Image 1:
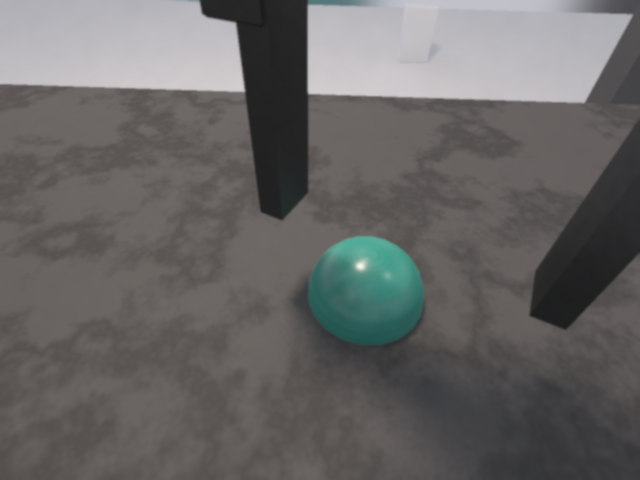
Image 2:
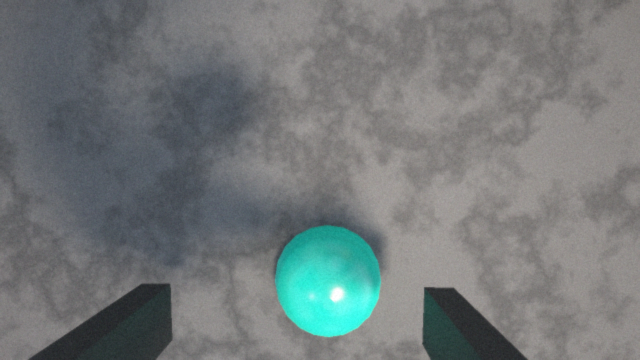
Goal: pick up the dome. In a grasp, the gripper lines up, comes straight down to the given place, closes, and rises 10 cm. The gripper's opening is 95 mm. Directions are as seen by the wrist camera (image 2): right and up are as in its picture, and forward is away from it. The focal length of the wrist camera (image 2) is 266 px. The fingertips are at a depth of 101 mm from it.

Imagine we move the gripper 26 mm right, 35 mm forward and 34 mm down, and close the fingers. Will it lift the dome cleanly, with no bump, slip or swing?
No
